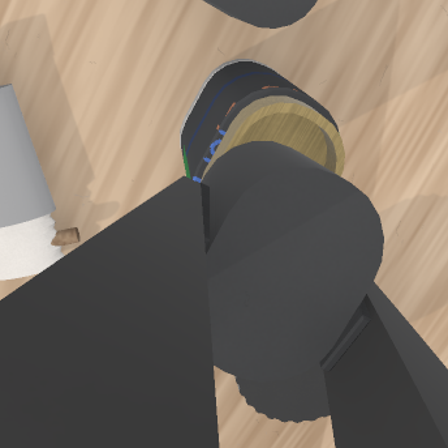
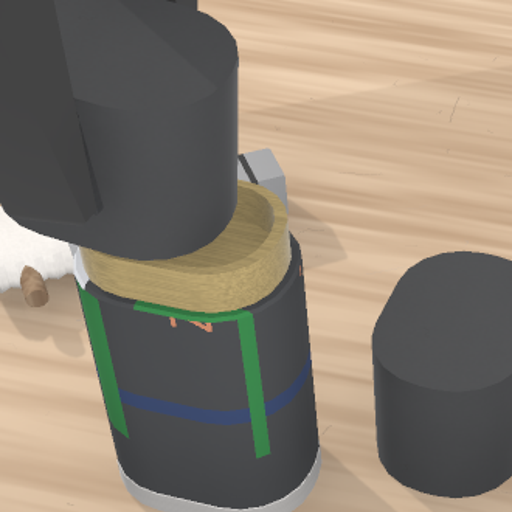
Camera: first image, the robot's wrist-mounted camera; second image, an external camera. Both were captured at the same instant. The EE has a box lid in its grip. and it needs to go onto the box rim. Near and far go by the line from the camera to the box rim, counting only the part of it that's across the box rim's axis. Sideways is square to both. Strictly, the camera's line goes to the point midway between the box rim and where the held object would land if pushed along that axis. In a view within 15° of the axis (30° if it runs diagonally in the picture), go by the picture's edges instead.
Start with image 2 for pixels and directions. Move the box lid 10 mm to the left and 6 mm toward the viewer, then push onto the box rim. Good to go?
No. That move goes the wrong way. Swing the box lid's back end 6° to the left and 3° away from the viewer, pivoting on its leading end. Move the box lid 10 mm to the right and 6 mm toward the viewer. Then push it straight on.
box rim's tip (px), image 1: (274, 183)
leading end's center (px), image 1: (251, 231)
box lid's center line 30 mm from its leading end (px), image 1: (284, 277)
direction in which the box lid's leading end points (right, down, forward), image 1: [-0.14, -0.29, 0.95]
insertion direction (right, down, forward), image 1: [-0.09, -0.39, 0.92]
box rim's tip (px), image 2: (181, 218)
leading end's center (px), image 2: (118, 193)
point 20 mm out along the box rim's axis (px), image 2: (166, 126)
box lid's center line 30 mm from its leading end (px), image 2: (109, 52)
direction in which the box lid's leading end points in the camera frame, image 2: [-0.13, 0.69, 0.72]
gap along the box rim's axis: 3 mm
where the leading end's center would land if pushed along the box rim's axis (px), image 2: (121, 207)
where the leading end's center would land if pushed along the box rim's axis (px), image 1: (249, 225)
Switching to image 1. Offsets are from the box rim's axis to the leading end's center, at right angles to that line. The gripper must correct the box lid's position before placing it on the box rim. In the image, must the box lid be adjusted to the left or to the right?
To the right
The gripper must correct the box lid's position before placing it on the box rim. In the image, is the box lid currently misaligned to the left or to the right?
To the left
